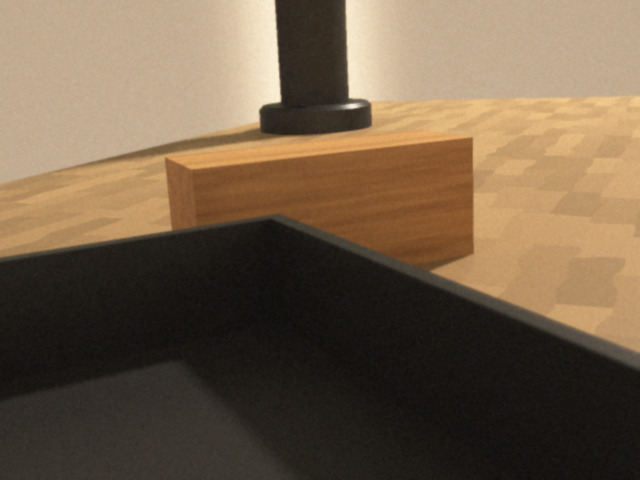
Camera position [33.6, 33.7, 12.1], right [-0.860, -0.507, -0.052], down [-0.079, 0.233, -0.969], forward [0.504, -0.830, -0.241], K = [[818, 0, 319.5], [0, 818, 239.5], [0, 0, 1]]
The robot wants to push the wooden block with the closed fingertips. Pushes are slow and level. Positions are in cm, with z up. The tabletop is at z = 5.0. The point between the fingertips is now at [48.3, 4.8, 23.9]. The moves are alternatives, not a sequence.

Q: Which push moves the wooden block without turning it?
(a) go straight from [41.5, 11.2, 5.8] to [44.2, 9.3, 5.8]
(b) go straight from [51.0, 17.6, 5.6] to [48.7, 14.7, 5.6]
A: (b)

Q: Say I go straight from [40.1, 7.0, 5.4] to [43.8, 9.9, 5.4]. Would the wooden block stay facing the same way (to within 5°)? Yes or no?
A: Yes

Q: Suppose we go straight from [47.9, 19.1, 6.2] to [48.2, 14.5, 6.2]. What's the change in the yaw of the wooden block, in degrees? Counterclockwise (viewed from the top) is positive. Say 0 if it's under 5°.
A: -23

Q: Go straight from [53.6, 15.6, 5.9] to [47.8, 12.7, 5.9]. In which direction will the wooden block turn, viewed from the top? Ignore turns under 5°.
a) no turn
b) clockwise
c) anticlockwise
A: c

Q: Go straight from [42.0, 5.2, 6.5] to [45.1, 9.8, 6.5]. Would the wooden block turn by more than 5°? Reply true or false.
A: false

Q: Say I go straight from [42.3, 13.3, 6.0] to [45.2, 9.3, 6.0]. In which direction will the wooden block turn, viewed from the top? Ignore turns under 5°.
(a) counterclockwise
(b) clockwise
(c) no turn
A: a

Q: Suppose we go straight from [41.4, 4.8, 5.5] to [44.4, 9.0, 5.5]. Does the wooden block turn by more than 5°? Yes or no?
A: No
